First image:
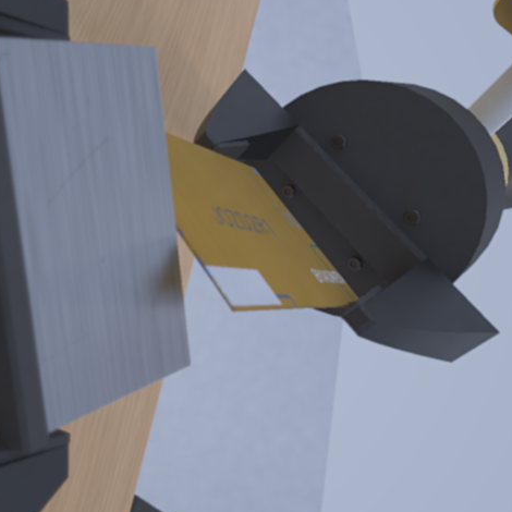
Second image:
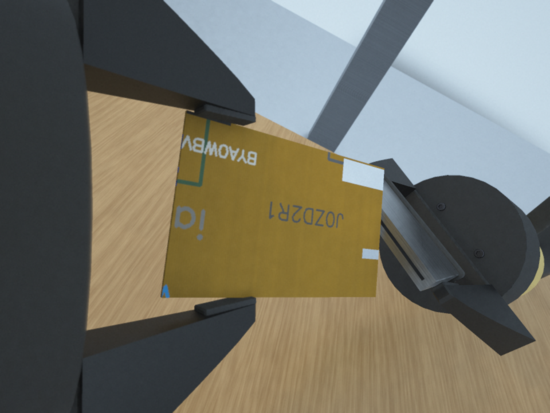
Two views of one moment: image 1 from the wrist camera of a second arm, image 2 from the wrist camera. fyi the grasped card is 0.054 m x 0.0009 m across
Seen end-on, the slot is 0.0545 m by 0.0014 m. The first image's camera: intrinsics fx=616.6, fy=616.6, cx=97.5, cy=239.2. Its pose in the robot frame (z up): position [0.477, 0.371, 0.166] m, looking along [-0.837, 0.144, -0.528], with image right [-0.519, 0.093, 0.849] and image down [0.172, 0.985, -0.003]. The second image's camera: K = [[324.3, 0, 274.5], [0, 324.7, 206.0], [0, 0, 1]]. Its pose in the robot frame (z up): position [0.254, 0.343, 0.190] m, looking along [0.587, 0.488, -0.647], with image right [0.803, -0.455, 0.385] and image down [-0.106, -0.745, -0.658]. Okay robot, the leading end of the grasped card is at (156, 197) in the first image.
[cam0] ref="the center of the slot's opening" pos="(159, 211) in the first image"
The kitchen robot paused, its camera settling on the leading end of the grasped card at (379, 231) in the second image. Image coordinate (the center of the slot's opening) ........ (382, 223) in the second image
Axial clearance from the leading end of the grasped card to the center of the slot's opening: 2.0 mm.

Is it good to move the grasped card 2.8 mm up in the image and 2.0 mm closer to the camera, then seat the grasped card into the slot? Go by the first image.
No. That move goes the wrong way. Tilt the grasped card's tail end 12 deg up in the image and 12 deg closer to the camera, pivoting on its leading end. Roll it 39 deg counterclockwise, as seen from its tail end. Shift the grasped card 2.8 mm down in the image and 2.0 mm closer to the camera. Then slide it straight in.
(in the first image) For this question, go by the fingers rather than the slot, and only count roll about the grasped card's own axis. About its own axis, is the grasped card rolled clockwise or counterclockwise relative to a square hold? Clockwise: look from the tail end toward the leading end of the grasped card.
counterclockwise
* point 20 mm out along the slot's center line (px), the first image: (221, 198)
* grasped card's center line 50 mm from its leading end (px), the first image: (257, 221)
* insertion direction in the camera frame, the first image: [-0.73, 0.17, -0.66]
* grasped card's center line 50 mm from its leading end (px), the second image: (279, 216)
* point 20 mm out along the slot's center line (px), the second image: (360, 221)
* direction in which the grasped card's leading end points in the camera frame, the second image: [0.85, 0.14, 0.51]
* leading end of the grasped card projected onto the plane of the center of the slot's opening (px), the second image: (381, 231)
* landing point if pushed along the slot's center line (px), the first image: (149, 198)
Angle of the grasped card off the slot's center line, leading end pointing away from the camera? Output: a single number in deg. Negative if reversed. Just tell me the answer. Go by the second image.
-17
